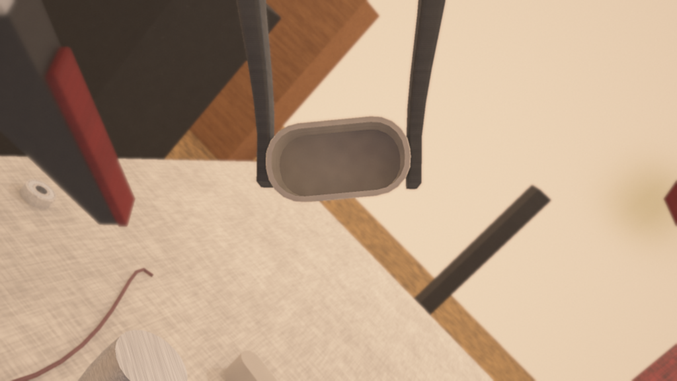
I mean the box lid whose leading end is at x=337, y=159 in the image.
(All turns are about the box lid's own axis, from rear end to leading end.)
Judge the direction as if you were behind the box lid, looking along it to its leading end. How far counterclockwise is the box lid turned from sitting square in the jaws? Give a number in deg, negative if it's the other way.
-6
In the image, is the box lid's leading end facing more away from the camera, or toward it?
Toward
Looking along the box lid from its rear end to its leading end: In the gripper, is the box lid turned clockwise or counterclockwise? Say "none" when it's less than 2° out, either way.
Clockwise
